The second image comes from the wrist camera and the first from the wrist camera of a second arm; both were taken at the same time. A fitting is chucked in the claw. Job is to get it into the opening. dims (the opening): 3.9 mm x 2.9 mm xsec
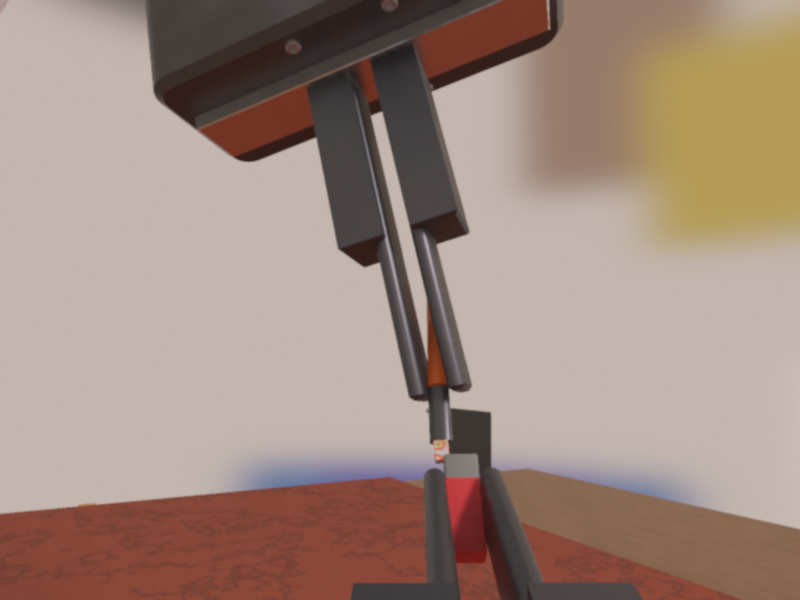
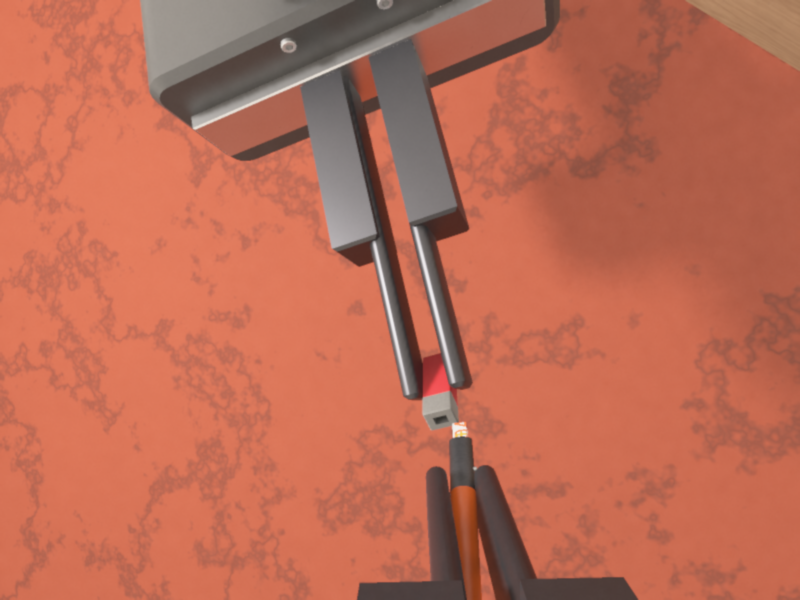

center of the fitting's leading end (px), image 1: (442, 461)
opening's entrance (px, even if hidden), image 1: (459, 460)
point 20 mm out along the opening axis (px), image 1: (454, 395)
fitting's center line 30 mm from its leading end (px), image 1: (437, 367)
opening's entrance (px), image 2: (440, 419)
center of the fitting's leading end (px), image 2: (459, 425)
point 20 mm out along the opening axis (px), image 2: (442, 480)
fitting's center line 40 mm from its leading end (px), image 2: (466, 562)
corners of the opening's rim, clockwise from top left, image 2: (432, 418), (445, 414), (449, 421), (436, 424)
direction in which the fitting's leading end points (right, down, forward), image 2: [0.06, -0.52, 0.85]
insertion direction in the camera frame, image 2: [0.04, -0.57, 0.82]
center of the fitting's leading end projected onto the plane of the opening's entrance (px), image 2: (459, 422)
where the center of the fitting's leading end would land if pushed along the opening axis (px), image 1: (442, 465)
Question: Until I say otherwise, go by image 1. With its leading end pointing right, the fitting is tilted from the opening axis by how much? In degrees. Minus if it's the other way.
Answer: 0
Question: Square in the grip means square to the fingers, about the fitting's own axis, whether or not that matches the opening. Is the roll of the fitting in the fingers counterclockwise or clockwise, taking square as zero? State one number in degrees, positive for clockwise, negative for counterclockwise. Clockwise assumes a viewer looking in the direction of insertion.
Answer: -9
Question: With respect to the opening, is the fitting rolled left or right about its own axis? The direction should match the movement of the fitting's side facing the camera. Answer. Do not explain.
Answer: left
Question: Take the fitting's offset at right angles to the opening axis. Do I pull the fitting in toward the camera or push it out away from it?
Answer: Pull it in toward the camera, 2.6 mm.
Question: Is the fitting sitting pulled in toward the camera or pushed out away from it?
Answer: Pushed out away from the camera, 2.6 mm.
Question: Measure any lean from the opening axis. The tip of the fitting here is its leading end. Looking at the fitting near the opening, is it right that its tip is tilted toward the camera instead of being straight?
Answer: No
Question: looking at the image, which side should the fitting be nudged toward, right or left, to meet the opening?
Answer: right
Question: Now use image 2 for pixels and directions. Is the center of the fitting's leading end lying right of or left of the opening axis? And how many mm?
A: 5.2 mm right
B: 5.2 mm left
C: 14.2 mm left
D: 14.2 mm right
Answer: A
